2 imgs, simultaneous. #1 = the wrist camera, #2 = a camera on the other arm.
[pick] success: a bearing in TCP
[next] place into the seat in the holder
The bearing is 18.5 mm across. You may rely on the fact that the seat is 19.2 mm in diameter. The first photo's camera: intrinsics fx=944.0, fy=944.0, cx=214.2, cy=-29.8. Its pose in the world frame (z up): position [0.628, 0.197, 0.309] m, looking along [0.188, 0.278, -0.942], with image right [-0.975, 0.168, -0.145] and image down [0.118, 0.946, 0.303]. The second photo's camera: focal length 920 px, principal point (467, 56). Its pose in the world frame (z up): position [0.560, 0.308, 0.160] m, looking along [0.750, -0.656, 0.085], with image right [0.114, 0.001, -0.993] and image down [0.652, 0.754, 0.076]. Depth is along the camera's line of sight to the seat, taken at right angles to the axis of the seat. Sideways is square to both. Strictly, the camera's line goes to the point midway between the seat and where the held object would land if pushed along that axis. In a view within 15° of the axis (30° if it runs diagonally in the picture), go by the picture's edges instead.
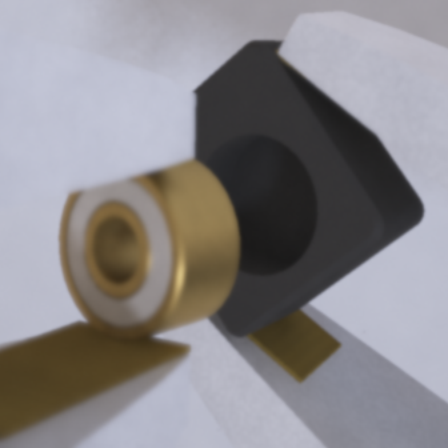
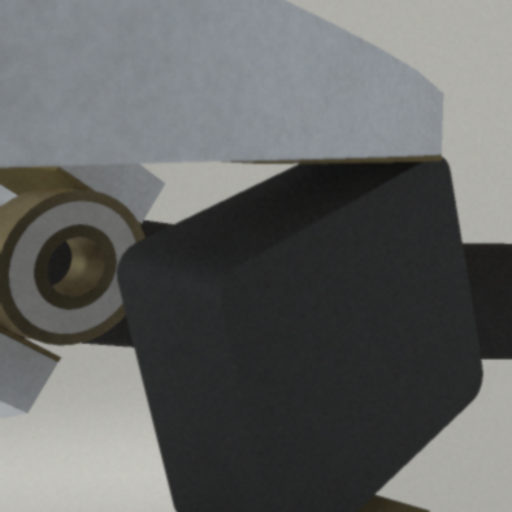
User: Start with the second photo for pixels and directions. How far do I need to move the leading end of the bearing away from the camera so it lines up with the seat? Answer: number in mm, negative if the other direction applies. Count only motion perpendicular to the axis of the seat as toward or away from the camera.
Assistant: 4.8
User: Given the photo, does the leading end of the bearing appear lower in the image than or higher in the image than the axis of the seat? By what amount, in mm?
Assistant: 1.4 mm higher
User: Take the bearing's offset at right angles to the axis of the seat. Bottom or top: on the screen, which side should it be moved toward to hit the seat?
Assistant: bottom
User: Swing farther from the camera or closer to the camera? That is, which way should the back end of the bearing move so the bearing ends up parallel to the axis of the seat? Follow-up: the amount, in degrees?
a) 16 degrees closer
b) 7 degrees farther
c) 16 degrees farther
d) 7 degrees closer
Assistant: d
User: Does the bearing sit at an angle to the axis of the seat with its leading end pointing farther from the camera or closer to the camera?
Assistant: closer
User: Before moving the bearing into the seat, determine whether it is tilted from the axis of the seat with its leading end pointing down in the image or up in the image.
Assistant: up
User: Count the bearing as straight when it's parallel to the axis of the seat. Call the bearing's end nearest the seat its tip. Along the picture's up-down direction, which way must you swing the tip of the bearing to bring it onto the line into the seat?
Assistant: Downward
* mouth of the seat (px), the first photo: (255, 204)
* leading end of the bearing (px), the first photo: (174, 237)
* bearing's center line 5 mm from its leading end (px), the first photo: (143, 243)
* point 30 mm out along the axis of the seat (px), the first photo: (121, 239)
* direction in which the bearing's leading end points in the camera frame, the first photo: [0.64, 0.08, 0.77]
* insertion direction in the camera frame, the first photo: [0.53, 0.08, 0.84]
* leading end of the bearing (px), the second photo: (76, 266)
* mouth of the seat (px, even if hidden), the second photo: (246, 325)
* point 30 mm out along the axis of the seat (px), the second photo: (90, 283)
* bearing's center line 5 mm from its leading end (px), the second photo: (58, 263)
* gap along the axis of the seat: 26.8 mm
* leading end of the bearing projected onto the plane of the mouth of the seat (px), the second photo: (217, 303)
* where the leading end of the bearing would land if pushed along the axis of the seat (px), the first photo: (286, 205)
